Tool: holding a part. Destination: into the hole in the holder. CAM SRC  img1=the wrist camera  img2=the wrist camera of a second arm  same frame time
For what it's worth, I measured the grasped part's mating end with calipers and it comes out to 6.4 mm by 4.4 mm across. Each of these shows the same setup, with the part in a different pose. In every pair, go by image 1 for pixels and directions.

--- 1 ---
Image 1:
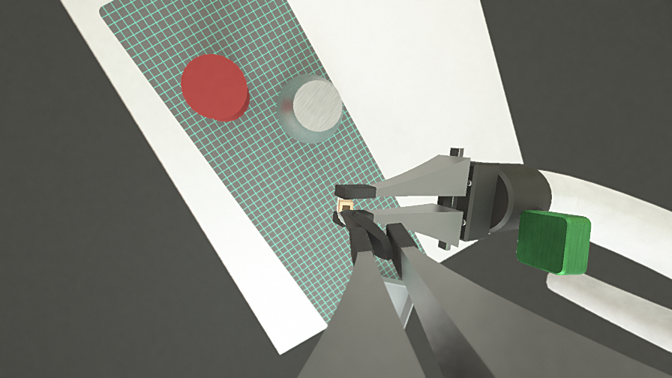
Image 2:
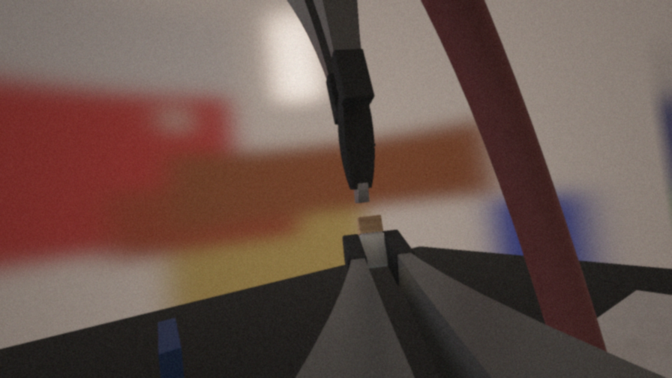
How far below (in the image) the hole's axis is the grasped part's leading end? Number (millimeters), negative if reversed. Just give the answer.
1.3
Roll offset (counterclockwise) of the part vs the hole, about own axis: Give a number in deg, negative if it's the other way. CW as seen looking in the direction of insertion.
26
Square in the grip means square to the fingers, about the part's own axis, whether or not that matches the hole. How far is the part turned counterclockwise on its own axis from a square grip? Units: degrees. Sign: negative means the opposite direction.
17
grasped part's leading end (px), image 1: (341, 215)

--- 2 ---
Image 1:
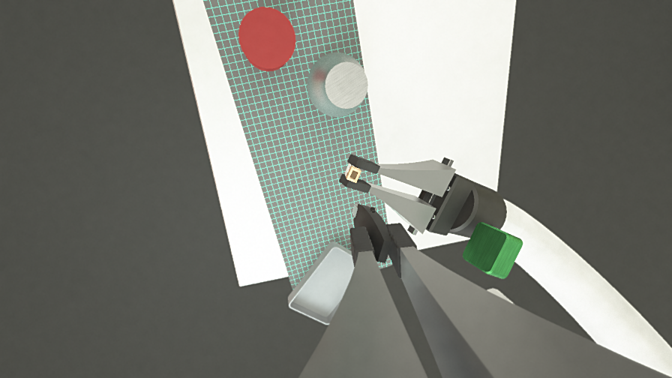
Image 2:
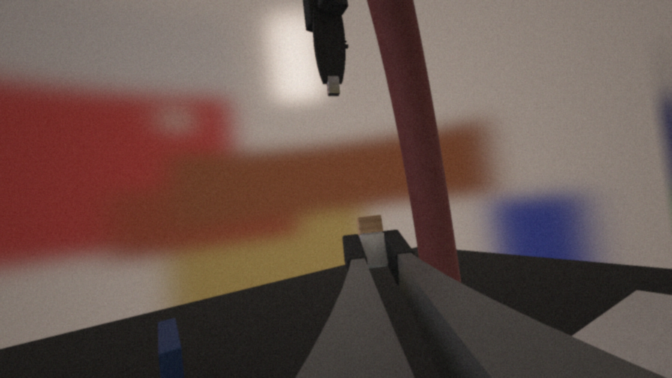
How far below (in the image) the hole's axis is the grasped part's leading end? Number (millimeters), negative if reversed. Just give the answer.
7.8
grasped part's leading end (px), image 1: (356, 208)
